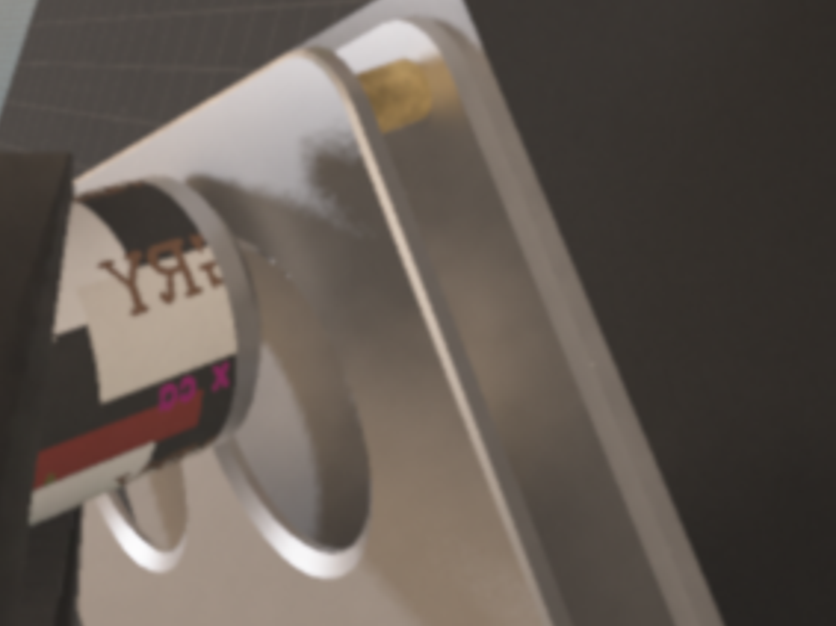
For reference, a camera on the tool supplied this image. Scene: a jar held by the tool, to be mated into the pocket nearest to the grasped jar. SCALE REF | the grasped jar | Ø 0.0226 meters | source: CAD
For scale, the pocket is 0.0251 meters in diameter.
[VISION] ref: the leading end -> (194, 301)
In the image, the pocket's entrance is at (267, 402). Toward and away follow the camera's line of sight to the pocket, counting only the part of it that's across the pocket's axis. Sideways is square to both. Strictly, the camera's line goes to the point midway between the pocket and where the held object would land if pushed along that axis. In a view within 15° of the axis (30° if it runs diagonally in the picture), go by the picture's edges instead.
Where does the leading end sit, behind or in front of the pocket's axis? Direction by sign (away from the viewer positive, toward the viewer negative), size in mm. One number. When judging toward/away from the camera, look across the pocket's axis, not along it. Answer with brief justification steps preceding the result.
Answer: Leading end at (194, 301), pocket at (267, 402)
Gap along the axis ≈ 1.5 mm
Pushed straight in, it lands at (209, 295)
Its miss has a component of 17.7 px away from the viewer
Scale that way ≈ 5.23 px/mm
Offset = 17.7 / 5.23 = 3.4 mm
So: +3.4
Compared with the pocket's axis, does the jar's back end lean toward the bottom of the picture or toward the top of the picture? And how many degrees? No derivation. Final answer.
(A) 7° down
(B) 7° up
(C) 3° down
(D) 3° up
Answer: D
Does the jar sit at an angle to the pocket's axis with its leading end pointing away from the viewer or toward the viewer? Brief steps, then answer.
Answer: If it were straight, the jar would be seen about 65° from end-on
It's seen about 57° from end-on
Its back end leans 65 - 57 = 8° toward the viewer, so its leading end points away from the viewer
So: away
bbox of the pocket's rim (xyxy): [189, 252, 361, 558]
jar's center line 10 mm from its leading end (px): (97, 334)
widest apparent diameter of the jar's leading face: 225 px
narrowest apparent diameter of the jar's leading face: 117 px
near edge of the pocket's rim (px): (337, 377)
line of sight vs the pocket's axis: 63°
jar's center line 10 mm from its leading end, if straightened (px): (92, 343)
